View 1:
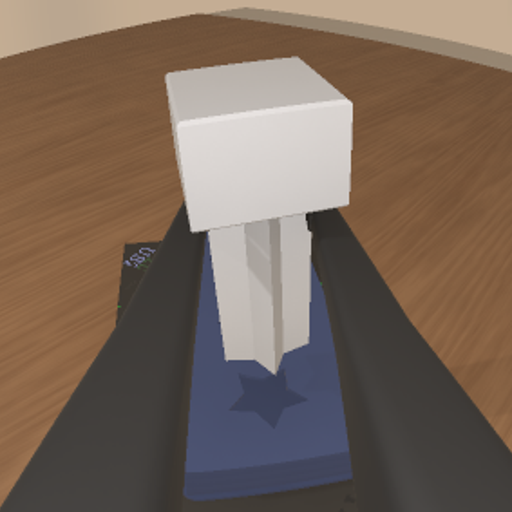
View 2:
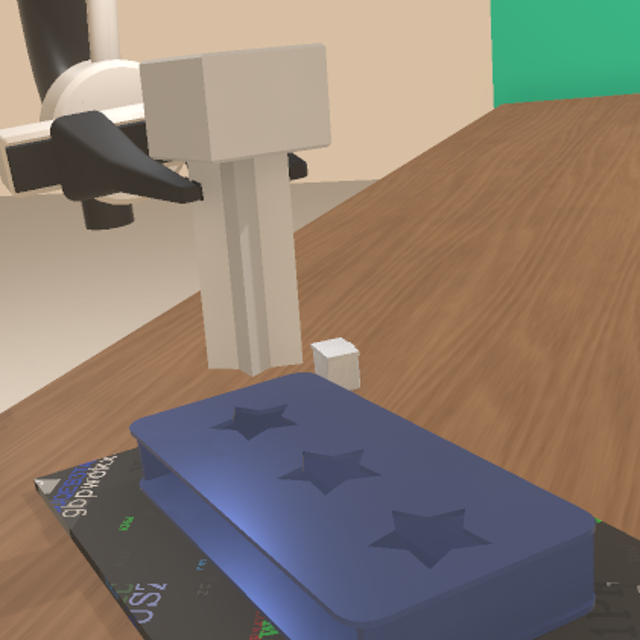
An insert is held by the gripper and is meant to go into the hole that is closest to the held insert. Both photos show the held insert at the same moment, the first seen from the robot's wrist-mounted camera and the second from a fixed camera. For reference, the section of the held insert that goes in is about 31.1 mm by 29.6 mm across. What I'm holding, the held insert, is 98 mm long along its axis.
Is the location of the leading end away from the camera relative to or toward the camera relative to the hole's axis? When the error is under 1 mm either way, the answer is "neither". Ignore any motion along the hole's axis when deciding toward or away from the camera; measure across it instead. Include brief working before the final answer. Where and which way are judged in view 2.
View 2: leading end at [256, 361], hole at [255, 420]
View 1: leading end at [264, 342], hole at [266, 395]
Let g be the gap along the axis, d the offset away from view 2's camera, and s the offset to the right in view 2
s ≈ 2.9 mm
In view 2 it looks 19.4 mm out along the axis: 0.92 g + 0.39 d = 19.4
In view 1 it looks 20.0 mm out along the axis: 0.61 g - 0.77 d + 0.2 s = 20.0
Solving: g = 23.8 mm, d = -6.4 mm
=> toward

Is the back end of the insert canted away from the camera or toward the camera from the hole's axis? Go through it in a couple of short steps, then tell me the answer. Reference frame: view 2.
If it were straight, the insert would be seen about 71° from end-on
It's seen about 73° from end-on
Its back end leans 73 - 71 = 2° away from the camera, so its leading end points toward the camera
=> away

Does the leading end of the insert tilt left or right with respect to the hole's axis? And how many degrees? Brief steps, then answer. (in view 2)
Leading end at [256, 361]
50 mm back along its center line: [243, 211]
If it were straight, that would be at [238, 213]
The difference has a component of 5.3 px right
At about 3.16 px/mm, that's 5.3 / 3.16 = 1.7 mm
Its back end leans asin(1.7 / 50) = 2° that way, so its leading end points left
=> 2 degrees left
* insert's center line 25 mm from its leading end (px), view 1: [261, 293]
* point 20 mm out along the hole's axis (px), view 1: [267, 362]
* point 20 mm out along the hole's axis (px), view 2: [248, 366]
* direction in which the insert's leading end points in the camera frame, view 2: [0.09, 0.95, 0.30]
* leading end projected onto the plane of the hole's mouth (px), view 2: [264, 426]
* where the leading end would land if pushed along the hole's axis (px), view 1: [264, 382]

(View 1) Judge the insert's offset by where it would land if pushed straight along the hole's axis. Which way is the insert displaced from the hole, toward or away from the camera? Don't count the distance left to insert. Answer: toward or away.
away

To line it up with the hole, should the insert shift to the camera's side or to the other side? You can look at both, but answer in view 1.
the camera's side
